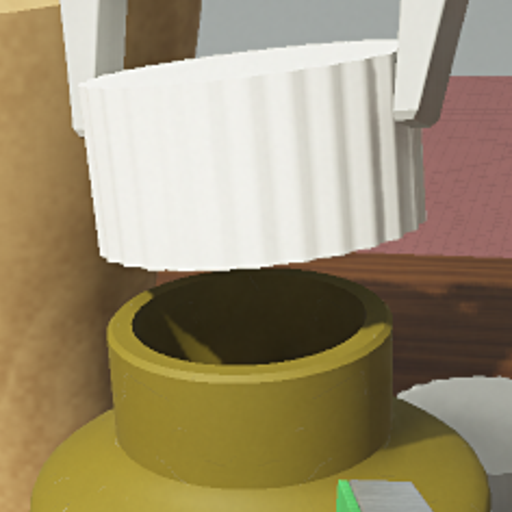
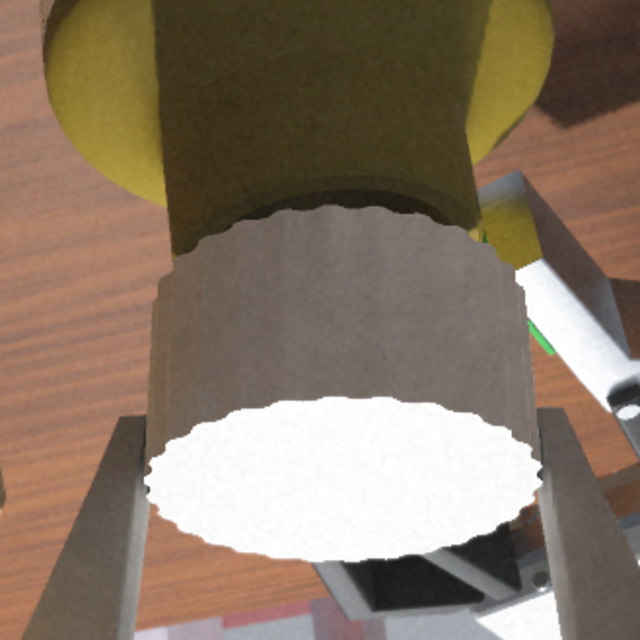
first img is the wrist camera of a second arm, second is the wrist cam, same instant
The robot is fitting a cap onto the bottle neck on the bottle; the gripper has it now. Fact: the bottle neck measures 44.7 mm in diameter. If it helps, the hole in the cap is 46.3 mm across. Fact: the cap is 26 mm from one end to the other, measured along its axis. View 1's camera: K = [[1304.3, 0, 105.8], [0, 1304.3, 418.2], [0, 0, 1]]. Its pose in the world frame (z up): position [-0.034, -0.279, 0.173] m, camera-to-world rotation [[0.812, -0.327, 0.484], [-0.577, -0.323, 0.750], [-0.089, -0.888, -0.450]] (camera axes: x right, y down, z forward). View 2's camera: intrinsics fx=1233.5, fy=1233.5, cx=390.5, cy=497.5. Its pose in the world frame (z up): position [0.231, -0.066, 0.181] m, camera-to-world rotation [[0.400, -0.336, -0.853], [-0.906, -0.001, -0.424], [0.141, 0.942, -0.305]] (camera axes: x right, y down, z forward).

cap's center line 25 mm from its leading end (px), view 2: [344, 487]
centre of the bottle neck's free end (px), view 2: [330, 260]
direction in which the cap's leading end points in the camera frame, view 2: [-0.04, -0.91, 0.40]
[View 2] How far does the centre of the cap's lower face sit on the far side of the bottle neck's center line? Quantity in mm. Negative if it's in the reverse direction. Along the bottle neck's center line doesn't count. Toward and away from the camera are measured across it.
-5.4
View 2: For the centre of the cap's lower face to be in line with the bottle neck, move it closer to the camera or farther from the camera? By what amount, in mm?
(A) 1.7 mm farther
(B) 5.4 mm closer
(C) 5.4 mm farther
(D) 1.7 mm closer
C
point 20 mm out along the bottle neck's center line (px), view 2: [349, 388]
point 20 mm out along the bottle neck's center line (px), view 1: [242, 193]
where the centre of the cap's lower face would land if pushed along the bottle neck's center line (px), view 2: [329, 241]
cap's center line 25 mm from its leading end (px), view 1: [245, 66]
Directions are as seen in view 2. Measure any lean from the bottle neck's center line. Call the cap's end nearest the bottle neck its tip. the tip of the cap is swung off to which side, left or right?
right
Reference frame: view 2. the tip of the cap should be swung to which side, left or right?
left
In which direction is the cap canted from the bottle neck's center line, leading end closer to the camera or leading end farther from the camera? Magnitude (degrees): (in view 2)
farther, 6.0 deg
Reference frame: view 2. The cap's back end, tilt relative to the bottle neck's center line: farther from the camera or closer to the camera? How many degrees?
closer, 6.0 deg
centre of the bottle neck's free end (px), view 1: [247, 316]
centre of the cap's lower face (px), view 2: [340, 319]
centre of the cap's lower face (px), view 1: [260, 231]
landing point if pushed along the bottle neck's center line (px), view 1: [262, 303]
